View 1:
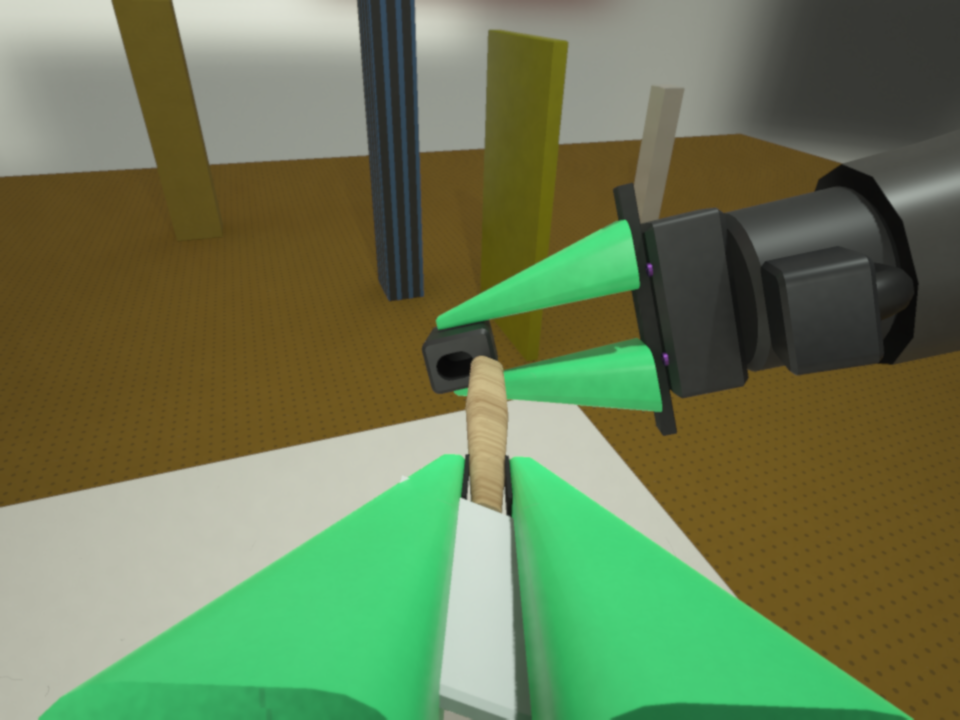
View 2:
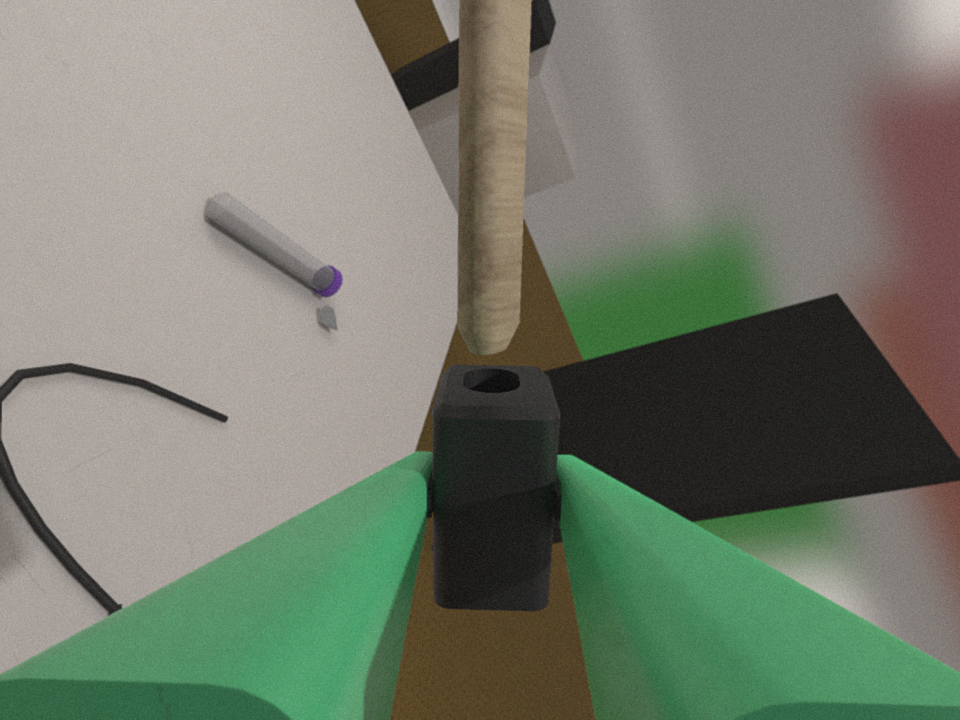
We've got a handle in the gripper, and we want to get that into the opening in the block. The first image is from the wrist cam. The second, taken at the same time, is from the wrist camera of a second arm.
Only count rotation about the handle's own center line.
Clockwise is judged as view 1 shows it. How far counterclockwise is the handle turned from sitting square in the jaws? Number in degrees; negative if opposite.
-20
